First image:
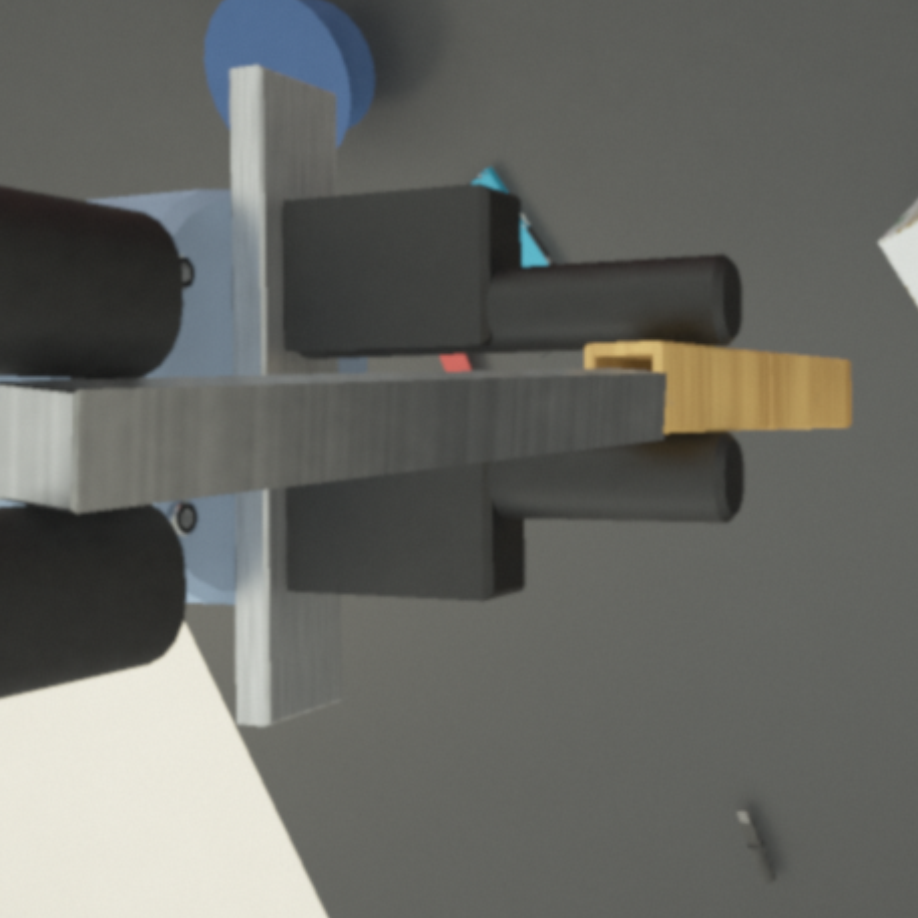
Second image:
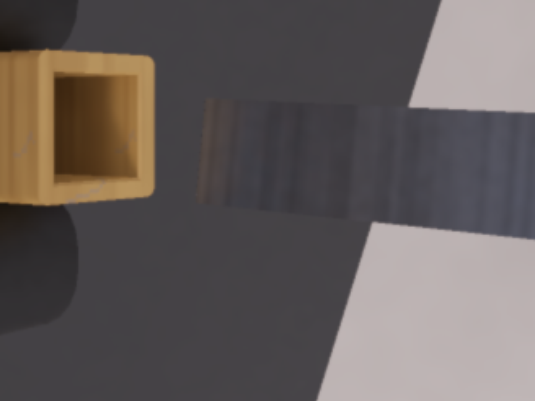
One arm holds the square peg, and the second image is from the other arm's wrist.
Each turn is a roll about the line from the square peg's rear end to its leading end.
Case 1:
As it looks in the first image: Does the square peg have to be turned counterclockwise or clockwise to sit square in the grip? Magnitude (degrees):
Counterclockwise, 5.5°
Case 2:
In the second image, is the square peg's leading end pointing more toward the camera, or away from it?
Away
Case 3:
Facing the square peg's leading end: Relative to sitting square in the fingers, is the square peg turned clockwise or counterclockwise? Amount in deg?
Counterclockwise, 5.5°
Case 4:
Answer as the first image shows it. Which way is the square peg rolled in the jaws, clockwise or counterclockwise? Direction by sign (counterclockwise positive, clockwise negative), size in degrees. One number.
-5.5
